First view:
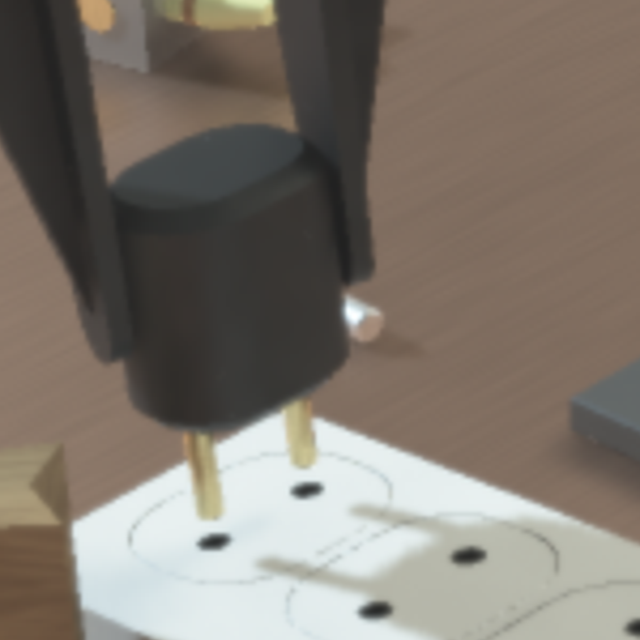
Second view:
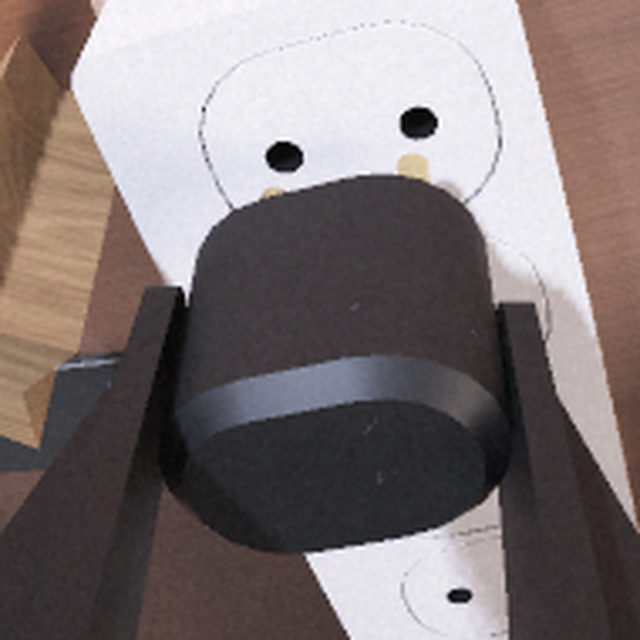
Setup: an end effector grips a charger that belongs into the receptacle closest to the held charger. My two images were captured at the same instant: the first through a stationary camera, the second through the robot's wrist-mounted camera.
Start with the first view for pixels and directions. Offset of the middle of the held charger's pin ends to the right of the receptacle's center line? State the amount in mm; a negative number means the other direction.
0.2
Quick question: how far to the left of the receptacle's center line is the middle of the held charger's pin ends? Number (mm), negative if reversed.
-0.2
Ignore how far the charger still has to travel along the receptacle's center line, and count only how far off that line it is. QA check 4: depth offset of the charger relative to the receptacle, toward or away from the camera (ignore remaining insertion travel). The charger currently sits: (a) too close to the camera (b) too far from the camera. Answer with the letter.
a
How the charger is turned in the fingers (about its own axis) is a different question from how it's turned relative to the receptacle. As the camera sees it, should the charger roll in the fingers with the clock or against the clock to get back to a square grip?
with the clock
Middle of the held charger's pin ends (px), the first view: (258, 489)
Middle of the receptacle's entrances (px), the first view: (261, 515)
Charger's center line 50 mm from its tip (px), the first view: (210, 182)
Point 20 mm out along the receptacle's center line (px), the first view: (243, 397)
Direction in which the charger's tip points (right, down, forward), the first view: [0.13, 0.83, 0.54]
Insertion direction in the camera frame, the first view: [0.12, 0.83, 0.54]
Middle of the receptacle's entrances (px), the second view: (350, 140)
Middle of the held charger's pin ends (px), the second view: (343, 182)
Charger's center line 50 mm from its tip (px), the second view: (333, 462)
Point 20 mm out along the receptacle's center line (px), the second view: (349, 227)
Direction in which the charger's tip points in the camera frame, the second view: [0.04, -0.48, 0.88]
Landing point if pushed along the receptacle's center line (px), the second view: (344, 157)
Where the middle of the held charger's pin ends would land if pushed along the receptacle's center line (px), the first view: (263, 524)
